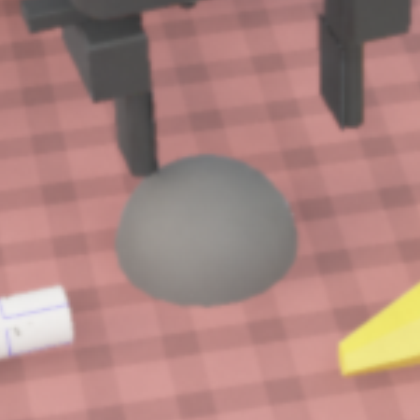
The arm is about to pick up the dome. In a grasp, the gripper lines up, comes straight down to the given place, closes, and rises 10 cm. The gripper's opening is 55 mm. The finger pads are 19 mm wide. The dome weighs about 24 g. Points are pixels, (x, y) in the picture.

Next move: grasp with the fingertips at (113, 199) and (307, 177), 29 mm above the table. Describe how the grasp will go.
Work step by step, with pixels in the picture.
Way in: clear.
Between the pads: nothing. They close 3 mm short of it.
Answer: The fingers miss it, and close on air.
